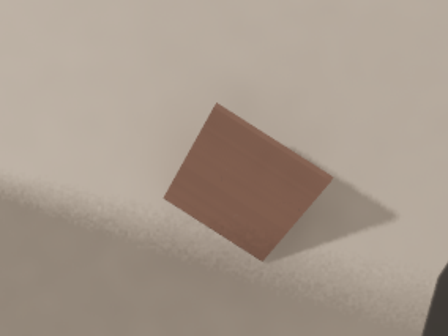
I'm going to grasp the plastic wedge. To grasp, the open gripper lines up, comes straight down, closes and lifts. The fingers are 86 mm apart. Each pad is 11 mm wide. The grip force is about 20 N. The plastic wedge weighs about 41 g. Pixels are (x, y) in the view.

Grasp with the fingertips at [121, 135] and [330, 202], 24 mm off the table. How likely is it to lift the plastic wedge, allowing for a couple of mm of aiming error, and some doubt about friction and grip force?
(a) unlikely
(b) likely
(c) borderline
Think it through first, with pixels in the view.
Way in: clear.
The fingers overlap it by 21 mm from their tips.
Width at the pads: 51 mm
Once gripped, the pads press on it about 10° from head-on.
Weight: about 41 g
Center of mass: [246, 179], 6 mm horizontally from the middle of where it's gripped
The pads can hold that.
Answer: b
